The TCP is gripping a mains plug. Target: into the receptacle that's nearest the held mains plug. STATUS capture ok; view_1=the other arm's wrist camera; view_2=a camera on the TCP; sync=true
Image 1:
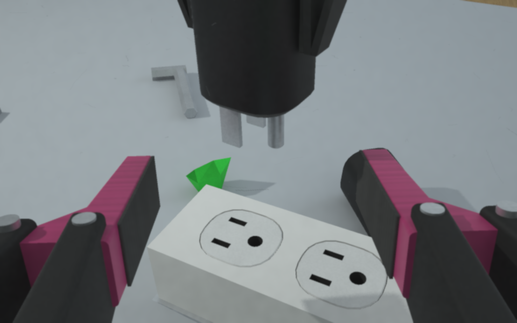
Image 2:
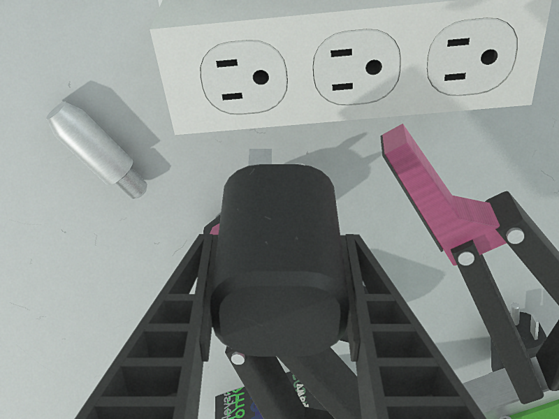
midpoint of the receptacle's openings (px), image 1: x=241, y=236
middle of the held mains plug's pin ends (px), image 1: x=259, y=139
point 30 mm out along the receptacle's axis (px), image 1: x=237, y=173
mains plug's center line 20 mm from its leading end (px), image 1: x=257, y=77
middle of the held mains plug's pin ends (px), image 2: x=278, y=168
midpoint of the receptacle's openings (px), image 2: x=244, y=78
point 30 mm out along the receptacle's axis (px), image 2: x=240, y=122
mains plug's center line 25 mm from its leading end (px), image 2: x=279, y=224
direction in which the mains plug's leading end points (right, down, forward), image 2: [0.00, -0.62, 0.78]
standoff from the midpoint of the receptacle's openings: 50 mm
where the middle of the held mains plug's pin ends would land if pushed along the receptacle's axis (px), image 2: x=278, y=89
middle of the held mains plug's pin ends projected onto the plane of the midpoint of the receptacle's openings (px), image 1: x=262, y=255
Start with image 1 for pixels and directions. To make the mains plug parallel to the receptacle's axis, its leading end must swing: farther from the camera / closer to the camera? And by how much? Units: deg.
0°
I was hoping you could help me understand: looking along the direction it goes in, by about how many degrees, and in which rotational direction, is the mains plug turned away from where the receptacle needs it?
6° clockwise
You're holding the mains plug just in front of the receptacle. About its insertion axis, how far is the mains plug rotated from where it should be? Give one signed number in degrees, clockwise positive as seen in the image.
+6°
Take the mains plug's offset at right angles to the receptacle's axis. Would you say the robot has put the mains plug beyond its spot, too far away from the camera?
No
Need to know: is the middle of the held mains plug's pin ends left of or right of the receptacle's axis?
right
